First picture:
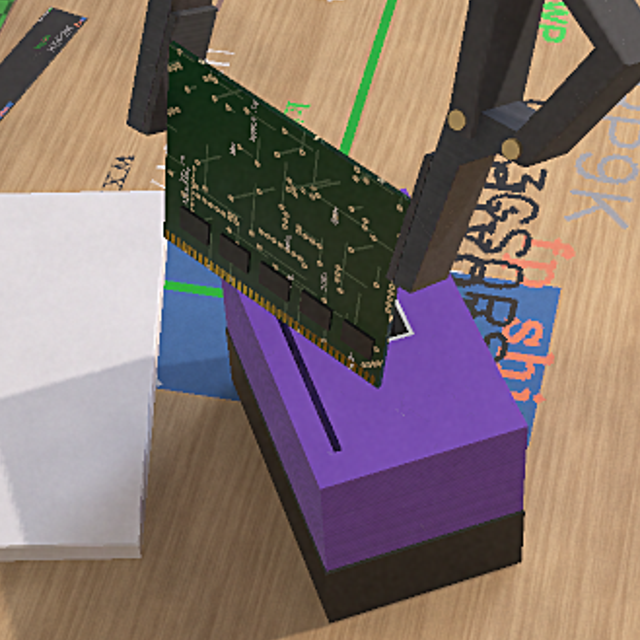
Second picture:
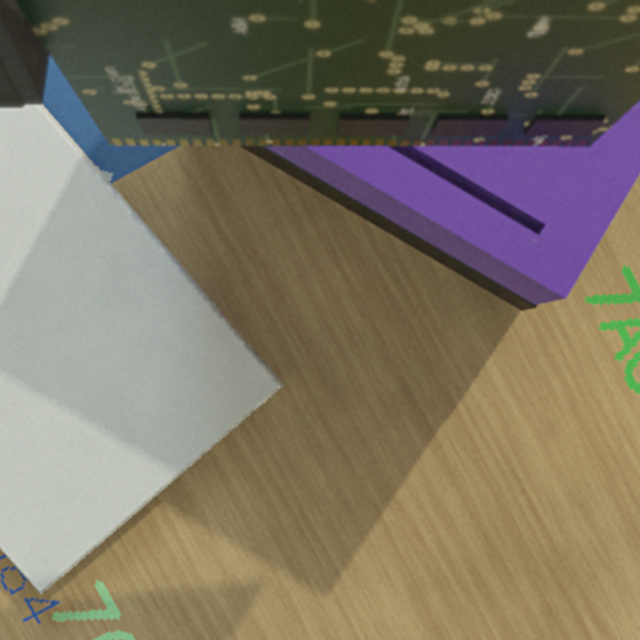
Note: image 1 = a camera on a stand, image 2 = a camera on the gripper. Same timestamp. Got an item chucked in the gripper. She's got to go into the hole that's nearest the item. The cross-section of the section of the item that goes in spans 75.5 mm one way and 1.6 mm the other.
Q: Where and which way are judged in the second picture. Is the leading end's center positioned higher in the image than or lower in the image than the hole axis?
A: Lower
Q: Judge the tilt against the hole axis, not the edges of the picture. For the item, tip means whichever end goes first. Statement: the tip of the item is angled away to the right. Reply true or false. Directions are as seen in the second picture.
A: false
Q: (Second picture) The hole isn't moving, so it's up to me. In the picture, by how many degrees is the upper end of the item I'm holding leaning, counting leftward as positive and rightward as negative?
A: -5.5°
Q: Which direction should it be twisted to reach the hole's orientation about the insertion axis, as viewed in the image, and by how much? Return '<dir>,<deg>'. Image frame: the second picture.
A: clockwise,31.1
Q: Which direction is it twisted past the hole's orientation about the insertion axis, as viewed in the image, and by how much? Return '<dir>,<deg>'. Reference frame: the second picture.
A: counterclockwise,31.1
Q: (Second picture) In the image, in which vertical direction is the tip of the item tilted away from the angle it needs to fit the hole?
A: Down
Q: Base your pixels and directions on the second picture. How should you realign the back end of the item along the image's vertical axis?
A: Tilt it down
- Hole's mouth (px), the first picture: [293, 347]
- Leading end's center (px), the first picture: [269, 310]
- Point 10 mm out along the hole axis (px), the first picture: [291, 324]
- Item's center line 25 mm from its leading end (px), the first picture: [276, 246]
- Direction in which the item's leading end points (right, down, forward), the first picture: [-0.12, 0.63, 0.77]
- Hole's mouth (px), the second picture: [358, 122]
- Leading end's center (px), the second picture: [354, 141]
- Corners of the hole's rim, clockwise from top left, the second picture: [180, 9], [541, 221], [534, 232], [174, 21]
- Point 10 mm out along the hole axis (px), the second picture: [356, 109]
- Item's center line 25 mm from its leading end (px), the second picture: [365, 90]
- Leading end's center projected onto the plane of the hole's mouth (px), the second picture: [358, 165]
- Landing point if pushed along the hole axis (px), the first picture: [275, 364]
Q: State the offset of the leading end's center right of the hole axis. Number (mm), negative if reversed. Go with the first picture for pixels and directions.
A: -5.4
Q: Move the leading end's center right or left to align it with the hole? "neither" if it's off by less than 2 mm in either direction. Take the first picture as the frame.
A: Right
